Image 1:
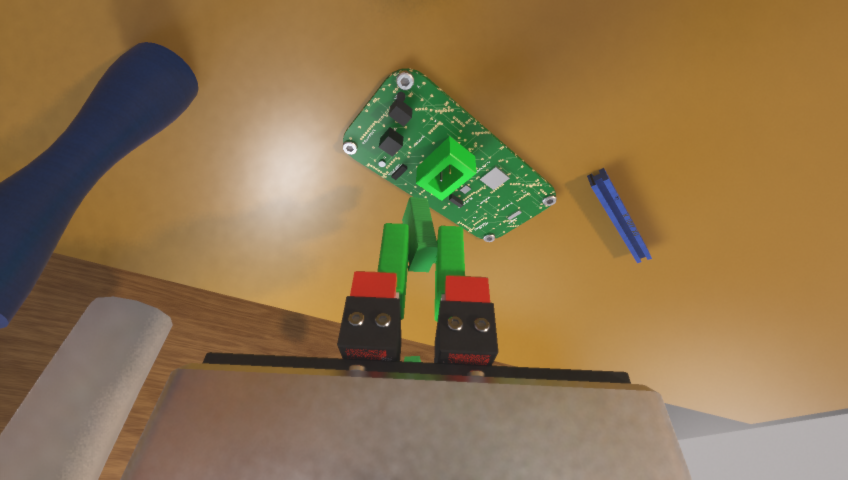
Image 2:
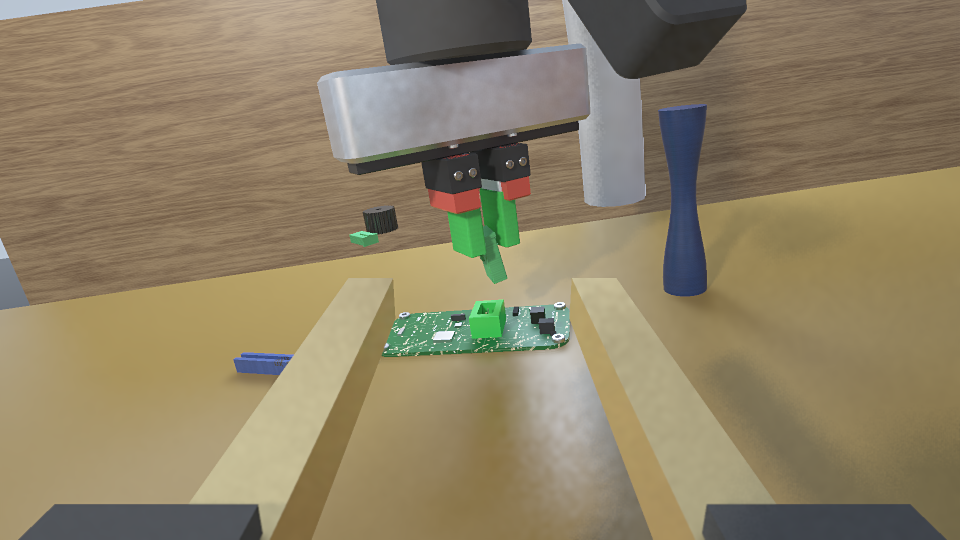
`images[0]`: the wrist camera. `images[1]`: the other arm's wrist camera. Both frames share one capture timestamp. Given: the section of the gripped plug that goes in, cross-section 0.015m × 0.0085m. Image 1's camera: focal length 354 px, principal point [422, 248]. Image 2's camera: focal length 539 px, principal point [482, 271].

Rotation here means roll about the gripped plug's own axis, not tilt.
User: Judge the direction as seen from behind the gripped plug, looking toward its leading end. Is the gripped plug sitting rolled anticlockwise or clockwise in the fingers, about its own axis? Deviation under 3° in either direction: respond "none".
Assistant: Clockwise
